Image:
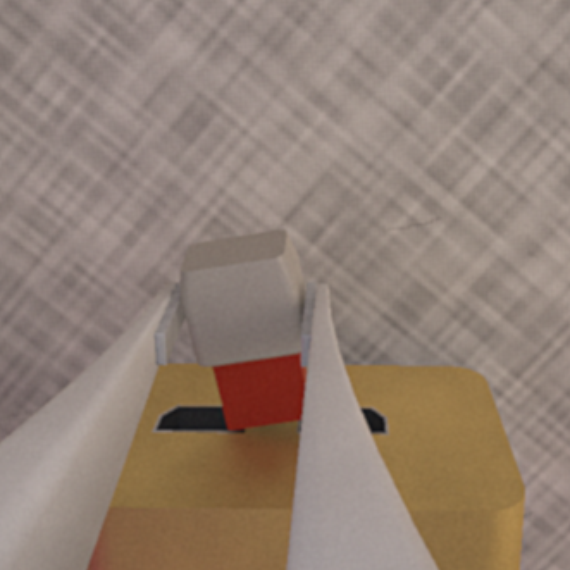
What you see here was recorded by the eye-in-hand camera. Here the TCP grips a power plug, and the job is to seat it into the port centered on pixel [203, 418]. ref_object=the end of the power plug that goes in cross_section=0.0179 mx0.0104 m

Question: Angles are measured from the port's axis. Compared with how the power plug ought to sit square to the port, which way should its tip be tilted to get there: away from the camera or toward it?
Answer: Toward it
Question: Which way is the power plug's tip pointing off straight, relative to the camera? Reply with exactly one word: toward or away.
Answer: away
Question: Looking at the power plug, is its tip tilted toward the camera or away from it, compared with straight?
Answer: away
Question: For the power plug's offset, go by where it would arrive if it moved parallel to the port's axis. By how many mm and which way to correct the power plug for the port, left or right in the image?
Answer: 14.8 mm left
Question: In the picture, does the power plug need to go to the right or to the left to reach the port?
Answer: It needs to go to the left.
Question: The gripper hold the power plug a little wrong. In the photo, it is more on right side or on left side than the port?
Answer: Right side
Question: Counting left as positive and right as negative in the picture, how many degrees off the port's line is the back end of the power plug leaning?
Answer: 11°
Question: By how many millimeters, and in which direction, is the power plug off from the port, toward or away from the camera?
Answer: 2.5 mm toward the camera
